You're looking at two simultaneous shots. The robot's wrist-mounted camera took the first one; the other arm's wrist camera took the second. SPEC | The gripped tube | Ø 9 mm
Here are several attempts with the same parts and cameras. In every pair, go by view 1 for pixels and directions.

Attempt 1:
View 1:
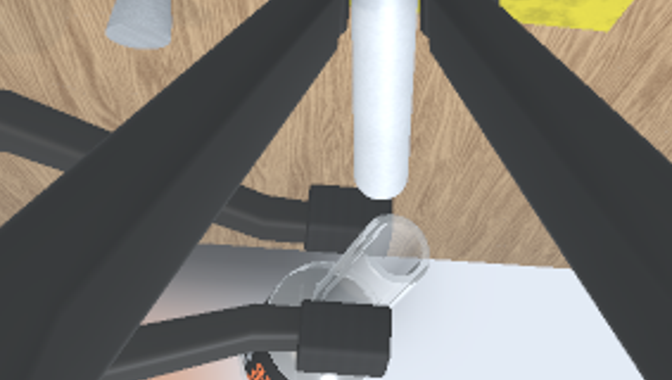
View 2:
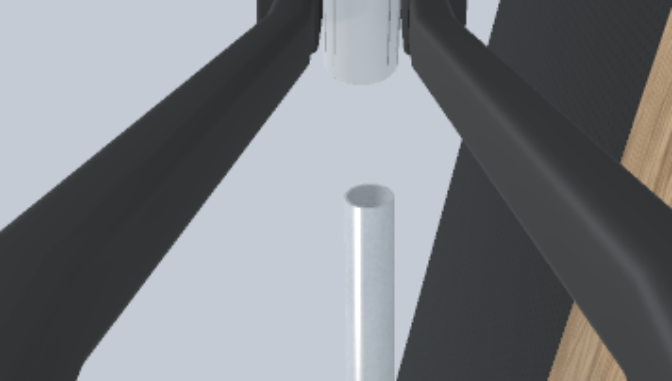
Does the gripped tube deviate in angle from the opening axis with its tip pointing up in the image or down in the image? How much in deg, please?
down, 2°
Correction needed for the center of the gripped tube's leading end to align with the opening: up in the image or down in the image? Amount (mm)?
down, 2.6 mm
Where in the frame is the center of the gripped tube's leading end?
[381, 174]

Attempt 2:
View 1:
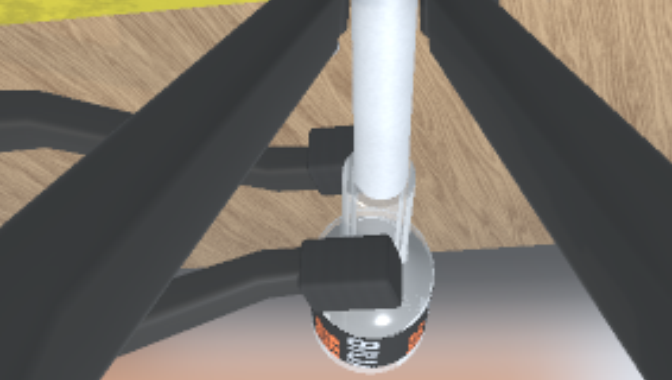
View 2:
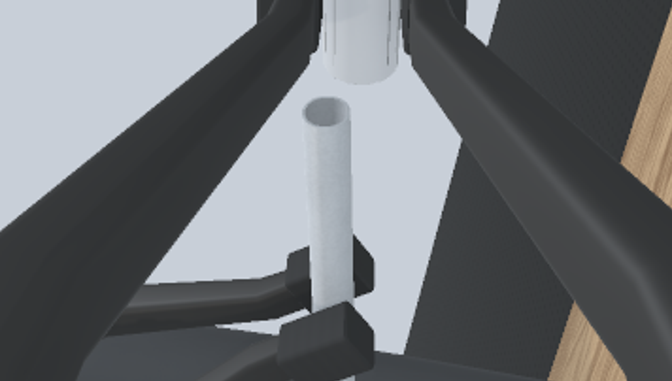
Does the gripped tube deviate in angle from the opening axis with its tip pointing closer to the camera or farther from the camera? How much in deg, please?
closer, 1°
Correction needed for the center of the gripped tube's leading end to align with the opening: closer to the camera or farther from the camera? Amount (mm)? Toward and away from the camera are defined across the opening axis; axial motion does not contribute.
farther, 6.2 mm
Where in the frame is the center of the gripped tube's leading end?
[381, 174]

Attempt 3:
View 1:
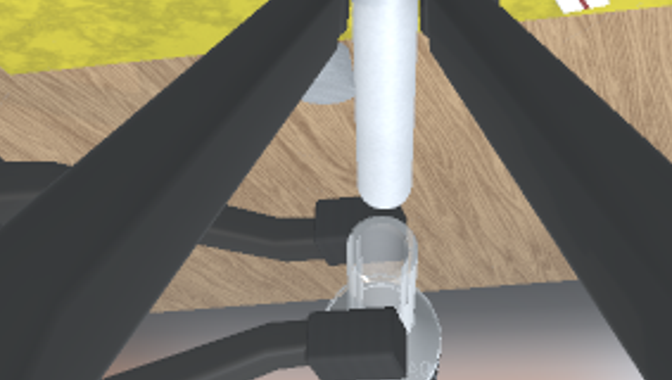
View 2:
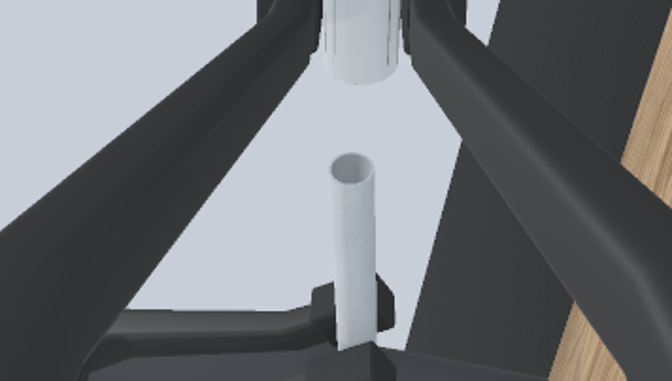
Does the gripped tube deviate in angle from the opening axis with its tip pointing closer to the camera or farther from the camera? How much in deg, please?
closer, 2°
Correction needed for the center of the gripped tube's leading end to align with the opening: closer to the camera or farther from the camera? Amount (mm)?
farther, 1.4 mm
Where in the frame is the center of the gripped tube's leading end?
[384, 184]

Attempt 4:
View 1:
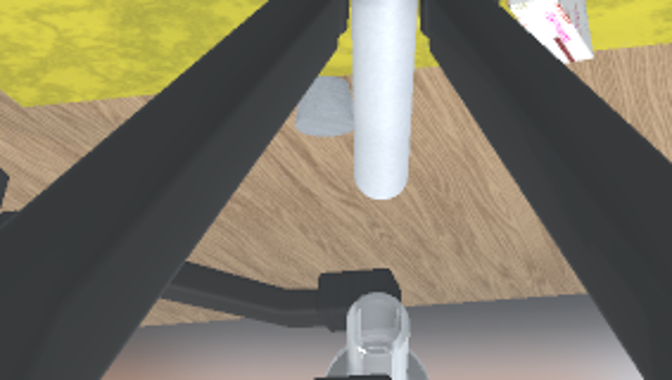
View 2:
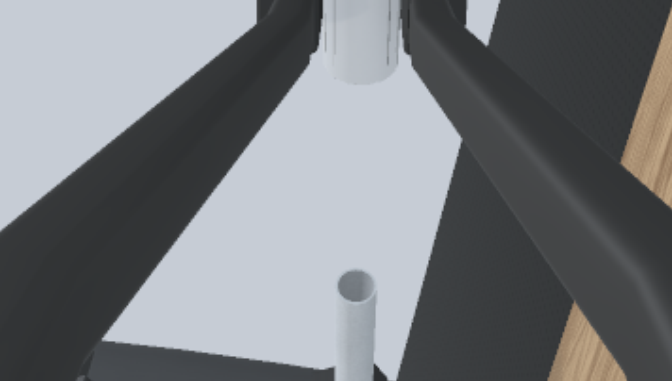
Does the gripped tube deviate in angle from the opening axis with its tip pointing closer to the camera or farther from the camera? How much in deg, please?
0°
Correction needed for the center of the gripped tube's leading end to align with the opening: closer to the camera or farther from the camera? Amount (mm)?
0.0 mm
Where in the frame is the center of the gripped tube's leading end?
[381, 174]

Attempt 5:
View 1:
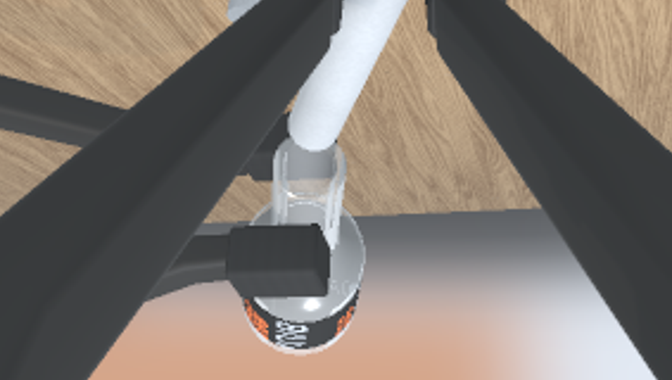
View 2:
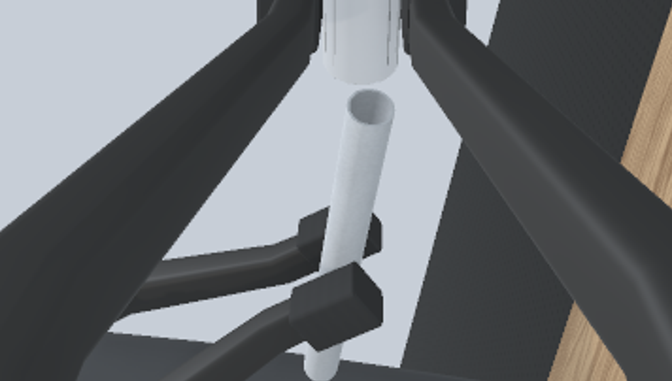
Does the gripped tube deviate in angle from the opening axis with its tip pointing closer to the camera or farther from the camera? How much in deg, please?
farther, 6°
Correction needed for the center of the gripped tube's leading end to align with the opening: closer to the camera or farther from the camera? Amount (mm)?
closer, 2.1 mm
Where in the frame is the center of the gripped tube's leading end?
[313, 125]
